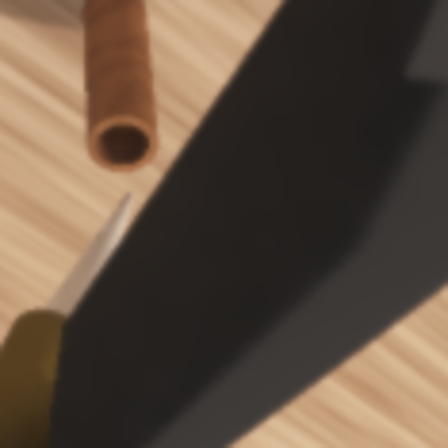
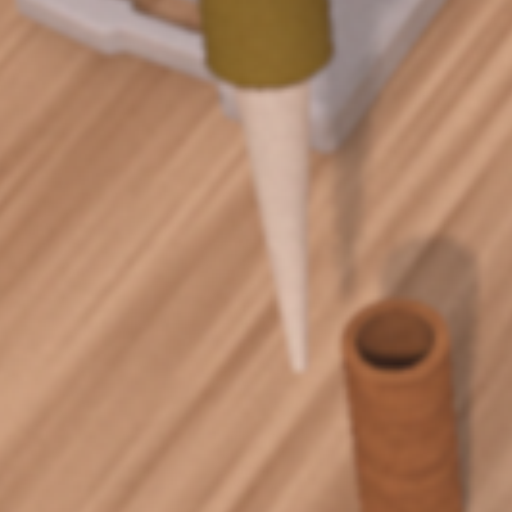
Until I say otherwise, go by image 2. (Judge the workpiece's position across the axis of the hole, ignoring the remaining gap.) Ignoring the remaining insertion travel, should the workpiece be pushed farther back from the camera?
Yes.

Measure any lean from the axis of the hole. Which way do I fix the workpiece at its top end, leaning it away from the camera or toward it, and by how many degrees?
Toward the camera, 20°

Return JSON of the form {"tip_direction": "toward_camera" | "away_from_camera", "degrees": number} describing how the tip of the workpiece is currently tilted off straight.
{"tip_direction": "toward_camera", "degrees": 20}

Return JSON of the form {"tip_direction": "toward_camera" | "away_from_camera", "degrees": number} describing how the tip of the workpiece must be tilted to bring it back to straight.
{"tip_direction": "away_from_camera", "degrees": 20}

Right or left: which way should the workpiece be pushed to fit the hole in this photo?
It should be pushed to the right.

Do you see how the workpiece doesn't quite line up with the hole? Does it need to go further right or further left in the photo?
It needs to go further right.
